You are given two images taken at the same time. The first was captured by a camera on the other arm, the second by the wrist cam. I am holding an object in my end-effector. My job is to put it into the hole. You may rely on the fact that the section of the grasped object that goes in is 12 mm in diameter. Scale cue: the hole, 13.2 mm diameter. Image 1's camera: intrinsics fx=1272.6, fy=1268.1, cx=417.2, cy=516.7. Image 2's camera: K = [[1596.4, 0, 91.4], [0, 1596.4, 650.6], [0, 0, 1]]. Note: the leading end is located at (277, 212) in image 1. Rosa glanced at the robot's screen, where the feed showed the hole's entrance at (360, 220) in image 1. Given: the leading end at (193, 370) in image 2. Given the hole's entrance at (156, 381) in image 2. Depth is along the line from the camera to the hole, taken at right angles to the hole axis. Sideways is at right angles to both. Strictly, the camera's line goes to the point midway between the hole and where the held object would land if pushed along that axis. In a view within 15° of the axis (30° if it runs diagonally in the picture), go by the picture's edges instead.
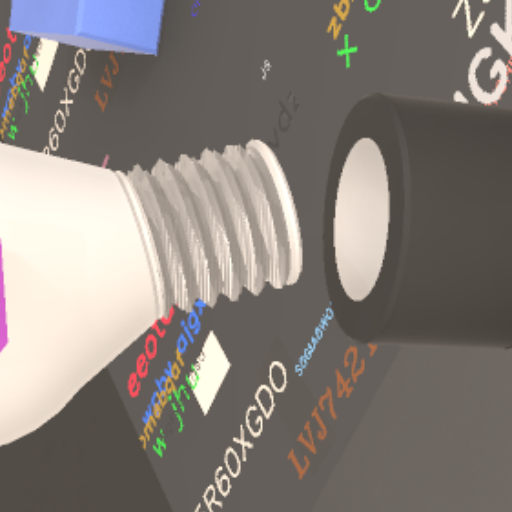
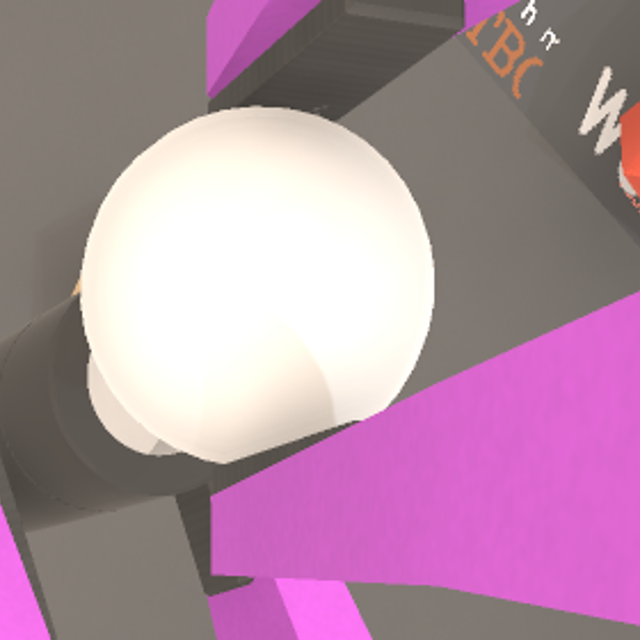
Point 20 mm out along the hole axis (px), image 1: (113, 202)
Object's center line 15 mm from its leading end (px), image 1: (92, 257)
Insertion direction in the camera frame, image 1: [0.92, -0.02, 0.38]
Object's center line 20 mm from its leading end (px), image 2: (237, 313)
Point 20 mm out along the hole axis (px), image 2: (265, 335)
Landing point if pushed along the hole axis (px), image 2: (157, 385)
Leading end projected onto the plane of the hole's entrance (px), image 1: (361, 218)
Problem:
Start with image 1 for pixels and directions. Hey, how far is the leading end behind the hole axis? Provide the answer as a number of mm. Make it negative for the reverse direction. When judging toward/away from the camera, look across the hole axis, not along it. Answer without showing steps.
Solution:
-0.3
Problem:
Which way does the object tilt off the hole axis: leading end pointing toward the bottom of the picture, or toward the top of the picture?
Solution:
Up
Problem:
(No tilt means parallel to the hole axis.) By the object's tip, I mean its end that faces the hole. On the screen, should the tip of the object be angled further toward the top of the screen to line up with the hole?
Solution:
No
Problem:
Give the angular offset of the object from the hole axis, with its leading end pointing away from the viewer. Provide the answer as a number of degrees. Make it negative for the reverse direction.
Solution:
-1
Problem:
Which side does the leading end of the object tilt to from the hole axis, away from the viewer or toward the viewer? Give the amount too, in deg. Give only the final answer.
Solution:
1° toward
